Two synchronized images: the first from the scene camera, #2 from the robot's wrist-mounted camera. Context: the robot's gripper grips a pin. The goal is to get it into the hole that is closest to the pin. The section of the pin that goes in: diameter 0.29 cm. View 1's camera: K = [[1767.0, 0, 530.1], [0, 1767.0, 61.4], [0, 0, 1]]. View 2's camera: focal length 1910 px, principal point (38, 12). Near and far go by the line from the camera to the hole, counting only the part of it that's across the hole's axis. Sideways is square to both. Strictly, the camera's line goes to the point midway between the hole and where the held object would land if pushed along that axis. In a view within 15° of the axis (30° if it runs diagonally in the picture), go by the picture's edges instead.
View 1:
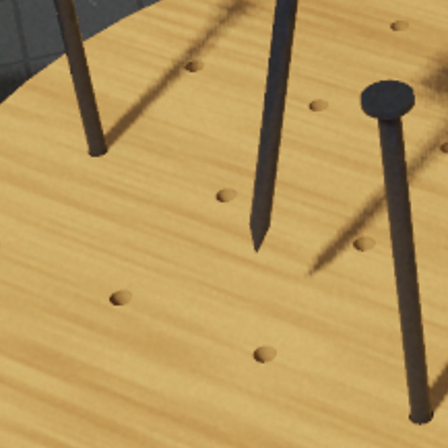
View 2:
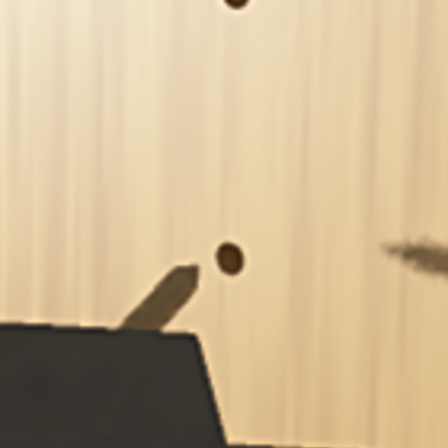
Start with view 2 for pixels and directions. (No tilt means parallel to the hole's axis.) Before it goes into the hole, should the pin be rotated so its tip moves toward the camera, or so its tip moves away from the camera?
It should be rotated so its tip moves toward the camera.
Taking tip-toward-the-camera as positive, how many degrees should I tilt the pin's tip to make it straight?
13 degrees
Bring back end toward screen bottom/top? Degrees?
Toward screen top, 11°
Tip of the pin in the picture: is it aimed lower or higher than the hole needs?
higher
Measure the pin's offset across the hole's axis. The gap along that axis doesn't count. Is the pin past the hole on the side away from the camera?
No
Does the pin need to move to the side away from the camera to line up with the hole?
Yes
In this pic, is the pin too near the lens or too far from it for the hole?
Too near
